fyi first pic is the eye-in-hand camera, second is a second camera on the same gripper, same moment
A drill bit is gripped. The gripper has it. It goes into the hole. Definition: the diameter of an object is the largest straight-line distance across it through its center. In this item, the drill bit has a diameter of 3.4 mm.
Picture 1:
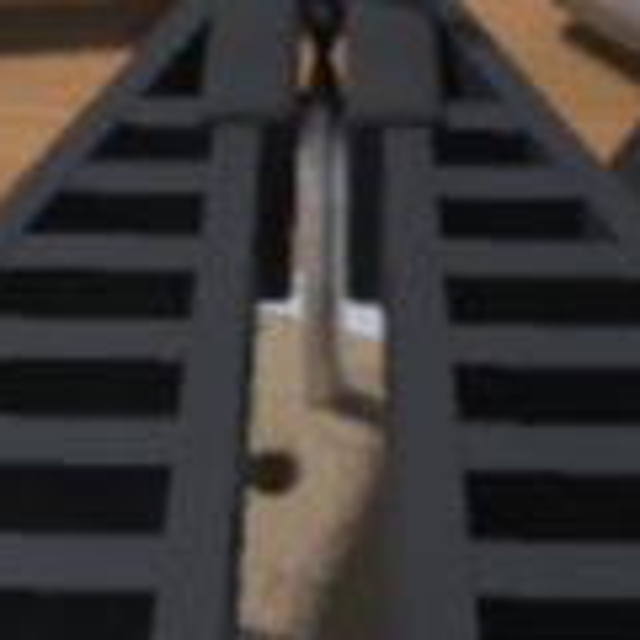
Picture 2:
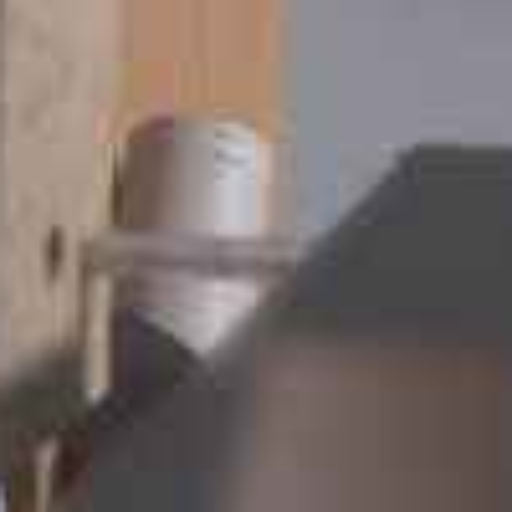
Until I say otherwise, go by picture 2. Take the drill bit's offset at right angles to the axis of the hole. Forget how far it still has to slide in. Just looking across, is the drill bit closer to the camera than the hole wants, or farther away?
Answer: farther away
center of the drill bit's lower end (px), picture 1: (323, 390)
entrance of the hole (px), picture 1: (273, 471)
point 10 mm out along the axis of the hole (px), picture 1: (273, 362)
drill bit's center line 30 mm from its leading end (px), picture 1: (321, 67)
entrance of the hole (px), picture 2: (54, 256)
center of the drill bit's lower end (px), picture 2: (88, 252)
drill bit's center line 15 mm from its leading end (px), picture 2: (280, 261)
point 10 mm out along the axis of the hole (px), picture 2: (191, 264)
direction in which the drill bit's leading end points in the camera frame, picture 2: [-1.00, -0.03, 0.01]
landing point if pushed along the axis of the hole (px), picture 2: (86, 252)
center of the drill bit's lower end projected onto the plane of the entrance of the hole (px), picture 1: (323, 392)
